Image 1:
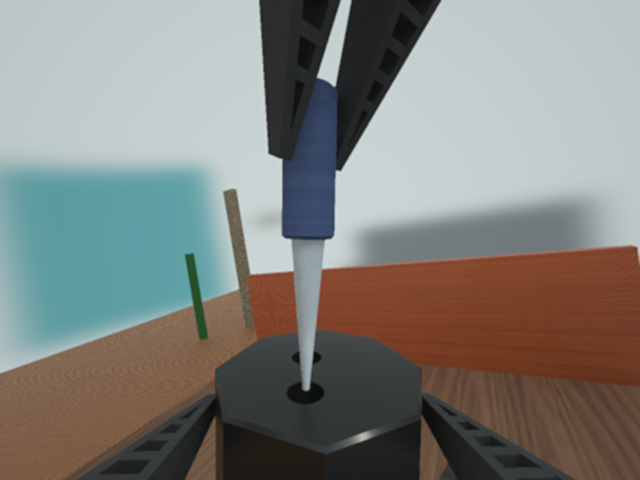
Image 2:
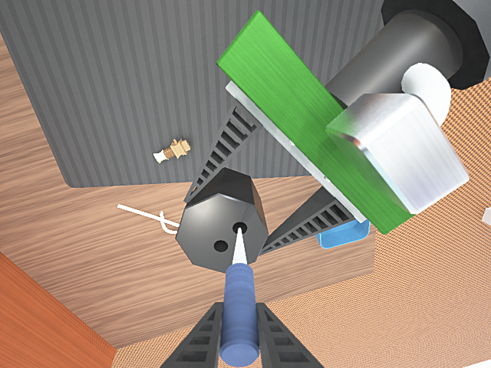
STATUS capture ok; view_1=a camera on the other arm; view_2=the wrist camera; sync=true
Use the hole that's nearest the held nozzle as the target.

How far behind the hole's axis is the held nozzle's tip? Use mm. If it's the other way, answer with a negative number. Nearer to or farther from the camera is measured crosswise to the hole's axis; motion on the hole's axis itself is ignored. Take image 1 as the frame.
0
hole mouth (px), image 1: x=305, y=392
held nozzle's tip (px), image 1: x=305, y=388
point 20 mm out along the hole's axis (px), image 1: x=306, y=324
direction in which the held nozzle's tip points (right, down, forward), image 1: [-0.02, 1.00, 0.05]
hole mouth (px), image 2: x=239, y=228
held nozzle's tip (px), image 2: x=239, y=229
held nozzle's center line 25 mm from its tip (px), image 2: x=239, y=250
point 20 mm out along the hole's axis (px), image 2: x=239, y=244
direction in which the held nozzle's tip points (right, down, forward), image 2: [-0.03, -0.35, 0.94]
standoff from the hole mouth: 1 mm
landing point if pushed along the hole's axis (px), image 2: x=239, y=228
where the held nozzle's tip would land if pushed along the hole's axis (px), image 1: x=305, y=391
